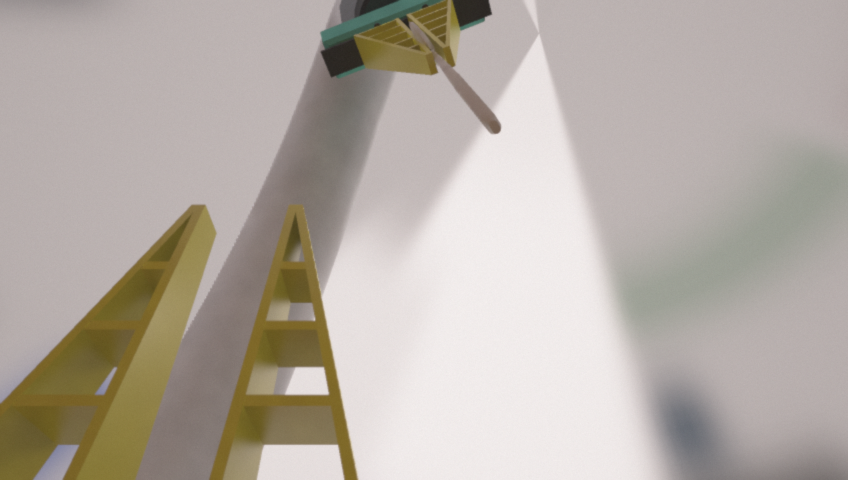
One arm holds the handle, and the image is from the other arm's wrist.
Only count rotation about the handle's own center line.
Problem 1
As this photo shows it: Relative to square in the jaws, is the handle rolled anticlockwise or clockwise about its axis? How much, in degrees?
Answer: 17° anticlockwise
